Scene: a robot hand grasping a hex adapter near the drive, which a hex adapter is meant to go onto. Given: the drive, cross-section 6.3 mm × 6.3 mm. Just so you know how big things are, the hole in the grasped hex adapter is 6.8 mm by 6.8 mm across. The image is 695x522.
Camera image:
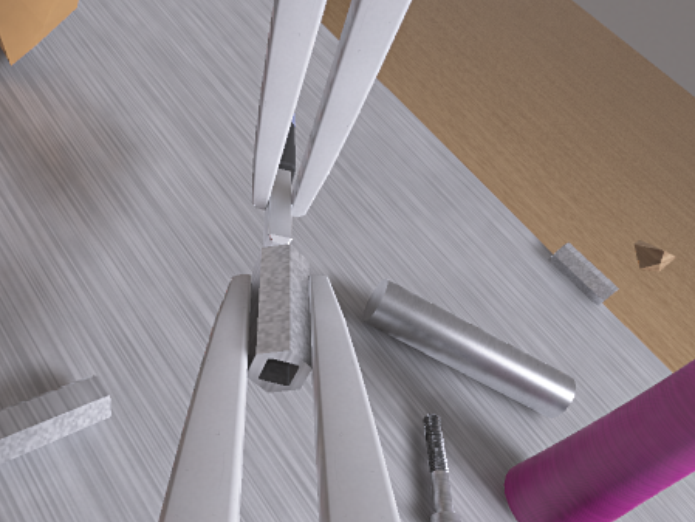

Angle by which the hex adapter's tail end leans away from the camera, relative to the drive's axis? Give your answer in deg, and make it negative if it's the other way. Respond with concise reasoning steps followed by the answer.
Leading end at (280, 264)
30 mm back along its center line: (279, 355)
If it were straight, that would be at (280, 352)
The difference has a component of 3.0 px away from the camera
At about 3.46 px/mm, that's 3.0 / 3.46 = 0.9 mm
Its tail end leans asin(0.9 / 30) = 2° that way, so its leading end points toward the camera
So: 2
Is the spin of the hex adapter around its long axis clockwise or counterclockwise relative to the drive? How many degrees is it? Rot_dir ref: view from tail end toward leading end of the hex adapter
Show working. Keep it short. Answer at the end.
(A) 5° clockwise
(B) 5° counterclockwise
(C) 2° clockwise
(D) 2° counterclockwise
Across its leading end, its midline runs from (257, 257) to (303, 270)
Matched to the drive, that would run from (256, 259) to (304, 269)
So it's rolled about 5° clockwise
So: A
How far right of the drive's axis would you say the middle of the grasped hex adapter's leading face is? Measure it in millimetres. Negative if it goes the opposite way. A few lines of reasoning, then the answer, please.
Leading end at (280, 264), drive at (277, 249)
Gap along the axis ≈ 10.4 mm
Pushed straight on, it lands at (280, 239)
Its miss has a component of 3.4 px right
Scale that way ≈ 3.94 px/mm
Offset = 3.4 / 3.94 = 0.9 mm
So: 0.9
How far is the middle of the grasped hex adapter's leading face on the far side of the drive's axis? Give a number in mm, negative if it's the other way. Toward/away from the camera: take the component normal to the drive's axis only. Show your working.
Leading end at (280, 264), drive at (277, 249)
Gap along the axis ≈ 10.4 mm
Pushed straight on, it lands at (280, 239)
Its miss has a component of 9.8 px toward the camera
Scale that way ≈ 3.24 px/mm
Offset = 9.8 / 3.24 = 3.0 mm
So: -3.0
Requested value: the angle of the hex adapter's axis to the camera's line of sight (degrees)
39
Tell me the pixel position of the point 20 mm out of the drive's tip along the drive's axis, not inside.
(276, 299)
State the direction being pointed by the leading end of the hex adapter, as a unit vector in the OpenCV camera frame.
[0.02, -0.68, 0.73]
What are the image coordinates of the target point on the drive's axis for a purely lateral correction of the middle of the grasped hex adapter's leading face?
(276, 274)
